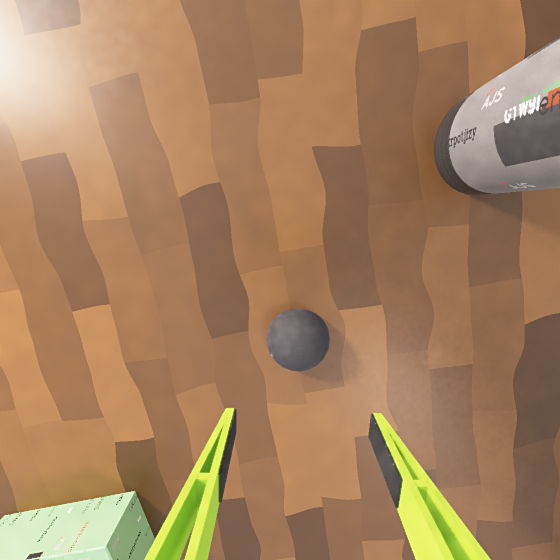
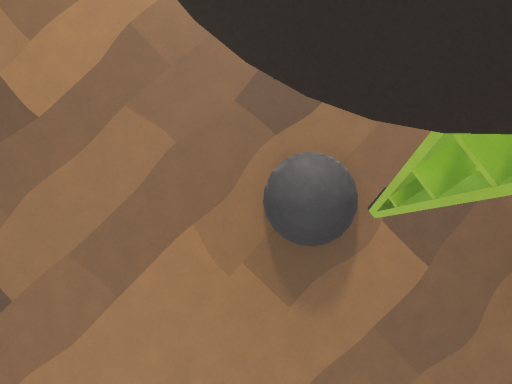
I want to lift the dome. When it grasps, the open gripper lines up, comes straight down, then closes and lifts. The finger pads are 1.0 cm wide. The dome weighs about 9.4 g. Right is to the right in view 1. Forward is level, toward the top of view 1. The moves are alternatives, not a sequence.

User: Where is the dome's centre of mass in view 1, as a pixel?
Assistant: [298, 343]

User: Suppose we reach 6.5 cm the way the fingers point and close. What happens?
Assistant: It slips out of the fingers as they lift.

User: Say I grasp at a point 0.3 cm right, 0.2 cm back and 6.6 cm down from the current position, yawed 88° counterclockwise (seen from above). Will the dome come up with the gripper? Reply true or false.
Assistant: false
